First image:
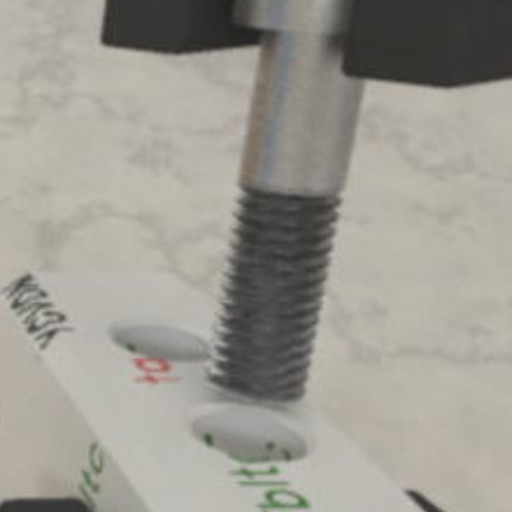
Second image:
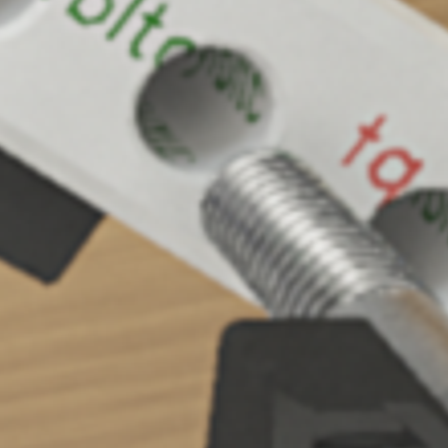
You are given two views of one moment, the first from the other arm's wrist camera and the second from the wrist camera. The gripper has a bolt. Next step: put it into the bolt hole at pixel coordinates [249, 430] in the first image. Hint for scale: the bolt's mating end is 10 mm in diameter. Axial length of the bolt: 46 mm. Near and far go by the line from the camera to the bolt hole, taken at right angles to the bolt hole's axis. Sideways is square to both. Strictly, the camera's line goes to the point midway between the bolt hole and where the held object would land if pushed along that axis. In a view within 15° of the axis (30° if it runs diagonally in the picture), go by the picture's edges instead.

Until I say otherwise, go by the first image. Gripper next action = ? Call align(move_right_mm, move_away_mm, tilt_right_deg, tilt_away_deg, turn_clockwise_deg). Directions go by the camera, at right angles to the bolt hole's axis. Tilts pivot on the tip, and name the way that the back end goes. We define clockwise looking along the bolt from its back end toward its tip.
align(0.5, -8.5, 1, -6, 0)
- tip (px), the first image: (252, 390)
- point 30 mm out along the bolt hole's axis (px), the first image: (307, 157)
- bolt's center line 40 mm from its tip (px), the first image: (320, 20)
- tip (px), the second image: (258, 201)
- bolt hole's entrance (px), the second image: (206, 113)
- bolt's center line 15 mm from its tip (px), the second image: (336, 292)
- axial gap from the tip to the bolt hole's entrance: 0.7 mm
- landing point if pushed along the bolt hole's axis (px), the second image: (255, 198)
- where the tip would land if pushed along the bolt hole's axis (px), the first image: (251, 395)
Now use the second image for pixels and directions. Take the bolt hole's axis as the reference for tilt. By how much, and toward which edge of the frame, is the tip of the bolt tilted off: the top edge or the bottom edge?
5° toward the top edge
